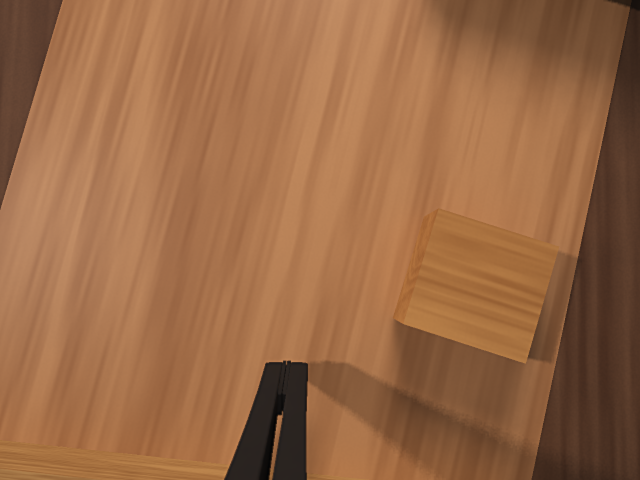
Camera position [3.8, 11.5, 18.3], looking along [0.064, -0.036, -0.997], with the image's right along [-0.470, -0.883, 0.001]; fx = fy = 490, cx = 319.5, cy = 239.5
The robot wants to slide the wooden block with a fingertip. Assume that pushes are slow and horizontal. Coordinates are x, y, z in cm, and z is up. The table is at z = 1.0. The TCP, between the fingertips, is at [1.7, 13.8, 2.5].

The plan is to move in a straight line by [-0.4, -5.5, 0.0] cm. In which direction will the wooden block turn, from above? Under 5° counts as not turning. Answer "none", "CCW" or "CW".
none

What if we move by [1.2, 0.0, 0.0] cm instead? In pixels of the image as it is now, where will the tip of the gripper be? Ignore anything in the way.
[268, 335]
